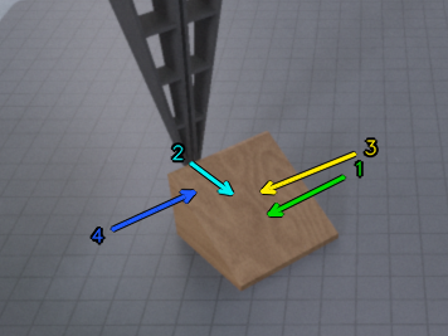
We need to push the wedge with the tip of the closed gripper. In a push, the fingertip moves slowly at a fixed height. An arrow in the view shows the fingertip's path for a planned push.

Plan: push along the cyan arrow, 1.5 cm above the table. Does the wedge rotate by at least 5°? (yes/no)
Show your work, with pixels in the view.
The push goes from [191, 163] to [231, 193].
In the view, it goes mostly right.
The center of mass is at [246, 208]. Projected to the push's height, it's at [245, 204].
The push's line passes through the center of mass.
Pushing right, through the center of mass, slides it with almost no turn.
Answer: no
